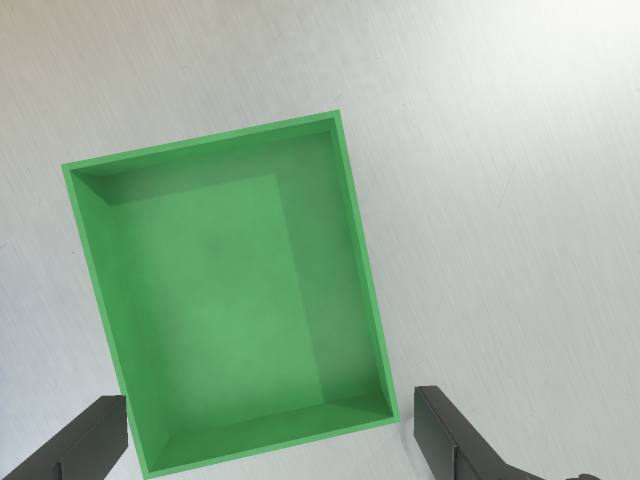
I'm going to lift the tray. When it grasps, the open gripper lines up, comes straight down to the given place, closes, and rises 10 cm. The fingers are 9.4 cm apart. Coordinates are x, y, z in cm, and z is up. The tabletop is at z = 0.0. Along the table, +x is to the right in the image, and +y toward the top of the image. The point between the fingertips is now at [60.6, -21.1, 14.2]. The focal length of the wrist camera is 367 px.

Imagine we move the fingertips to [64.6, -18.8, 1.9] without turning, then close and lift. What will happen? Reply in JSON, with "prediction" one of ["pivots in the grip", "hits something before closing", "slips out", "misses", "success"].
{"prediction": "success"}

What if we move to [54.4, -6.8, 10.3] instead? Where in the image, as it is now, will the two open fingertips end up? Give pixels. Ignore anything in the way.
[0, 18] and [242, 23]
